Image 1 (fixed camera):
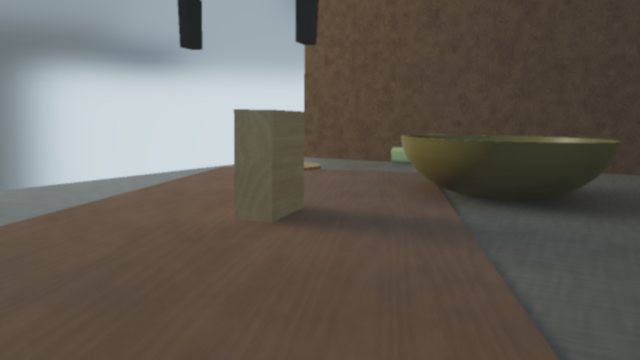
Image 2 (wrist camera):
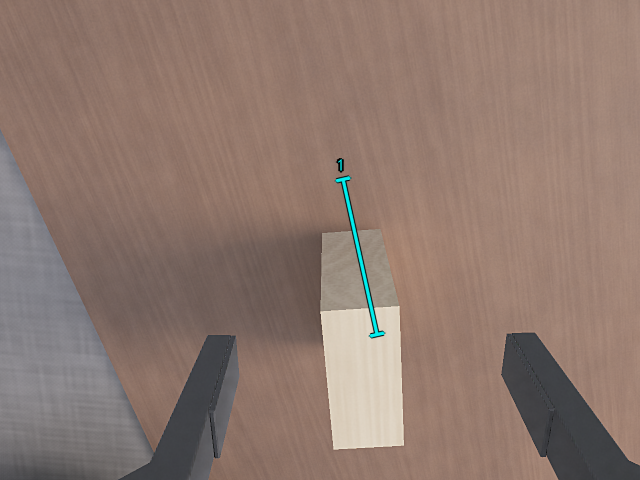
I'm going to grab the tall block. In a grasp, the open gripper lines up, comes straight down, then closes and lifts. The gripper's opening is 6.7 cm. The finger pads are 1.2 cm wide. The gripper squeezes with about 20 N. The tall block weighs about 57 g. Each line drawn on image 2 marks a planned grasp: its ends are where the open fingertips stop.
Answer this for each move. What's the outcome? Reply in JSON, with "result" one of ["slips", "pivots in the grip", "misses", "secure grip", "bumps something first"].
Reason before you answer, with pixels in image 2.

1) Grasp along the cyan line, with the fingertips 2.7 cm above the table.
Open fingertips: (343, 179) and (377, 334)
Way in: a finger hits the tall block at (402, 394).
Answer: {"result": "bumps something first"}
